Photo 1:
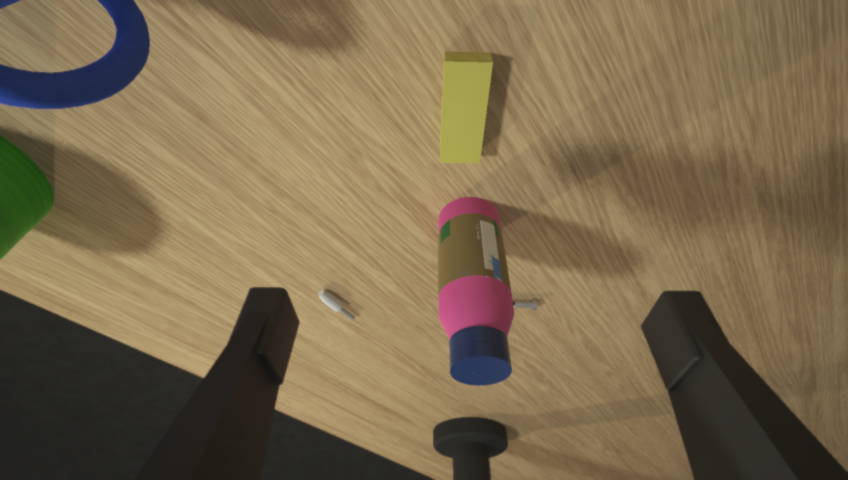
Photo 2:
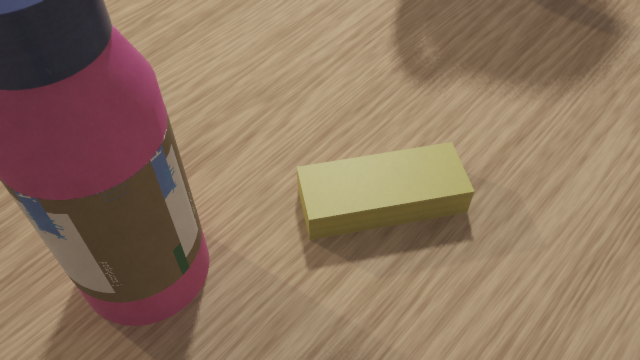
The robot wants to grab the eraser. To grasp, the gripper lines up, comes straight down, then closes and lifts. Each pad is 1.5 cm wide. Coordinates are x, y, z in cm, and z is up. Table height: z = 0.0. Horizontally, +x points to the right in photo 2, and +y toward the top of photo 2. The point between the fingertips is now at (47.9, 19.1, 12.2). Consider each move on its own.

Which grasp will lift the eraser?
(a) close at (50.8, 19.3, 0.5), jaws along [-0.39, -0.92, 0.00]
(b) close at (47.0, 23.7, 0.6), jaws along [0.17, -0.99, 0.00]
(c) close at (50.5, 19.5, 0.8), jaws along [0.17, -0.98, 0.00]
(c)
